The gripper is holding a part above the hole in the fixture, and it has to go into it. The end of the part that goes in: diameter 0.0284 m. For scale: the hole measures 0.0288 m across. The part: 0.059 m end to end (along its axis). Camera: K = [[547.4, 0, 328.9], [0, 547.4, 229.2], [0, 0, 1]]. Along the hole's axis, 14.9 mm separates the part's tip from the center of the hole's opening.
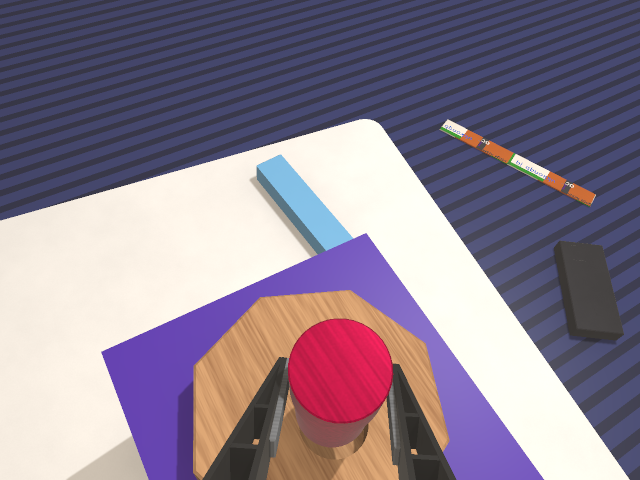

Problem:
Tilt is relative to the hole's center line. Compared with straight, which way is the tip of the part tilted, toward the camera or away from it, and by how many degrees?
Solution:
Away from the camera, 6.0°

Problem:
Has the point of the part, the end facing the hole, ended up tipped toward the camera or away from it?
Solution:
Away from it

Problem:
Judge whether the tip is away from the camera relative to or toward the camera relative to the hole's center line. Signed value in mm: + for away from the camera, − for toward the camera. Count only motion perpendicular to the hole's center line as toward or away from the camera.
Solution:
0.5

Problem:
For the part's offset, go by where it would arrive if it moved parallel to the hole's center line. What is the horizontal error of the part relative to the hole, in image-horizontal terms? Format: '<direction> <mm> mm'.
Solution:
left 2.4 mm

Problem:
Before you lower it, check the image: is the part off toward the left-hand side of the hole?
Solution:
Yes

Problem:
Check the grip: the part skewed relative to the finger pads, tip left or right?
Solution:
Left

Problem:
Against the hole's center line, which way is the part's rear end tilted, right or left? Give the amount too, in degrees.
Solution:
Left, 0.7°
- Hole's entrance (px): [333, 422]
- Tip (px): [331, 408]
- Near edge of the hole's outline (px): [322, 457]
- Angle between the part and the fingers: 47.1°
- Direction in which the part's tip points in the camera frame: [-0.04, 0.48, 0.87]
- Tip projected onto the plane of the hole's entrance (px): [328, 419]
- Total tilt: 6.1°
